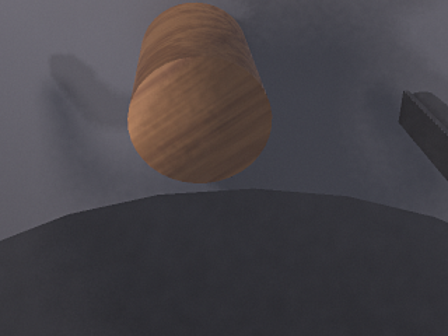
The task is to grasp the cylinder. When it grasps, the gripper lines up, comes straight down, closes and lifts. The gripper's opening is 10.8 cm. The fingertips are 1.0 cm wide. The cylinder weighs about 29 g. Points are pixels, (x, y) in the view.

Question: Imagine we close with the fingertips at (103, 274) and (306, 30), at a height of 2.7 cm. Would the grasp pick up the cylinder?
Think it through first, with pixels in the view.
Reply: Way in: clear.
The fingers overlap it by 1.6 cm from their tips.
They meet a corner or a slope.
That's too steep for friction to hold.
Answer: No
